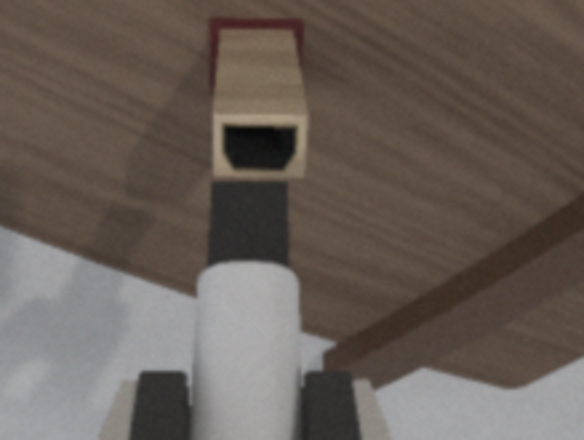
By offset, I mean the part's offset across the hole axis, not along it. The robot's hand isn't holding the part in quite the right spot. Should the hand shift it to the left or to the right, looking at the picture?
It should shift it to the right.

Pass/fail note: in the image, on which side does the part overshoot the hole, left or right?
Left

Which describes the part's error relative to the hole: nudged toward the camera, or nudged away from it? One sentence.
It's nudged away from the camera.

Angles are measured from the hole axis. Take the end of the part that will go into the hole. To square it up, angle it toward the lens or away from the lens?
Away from the lens
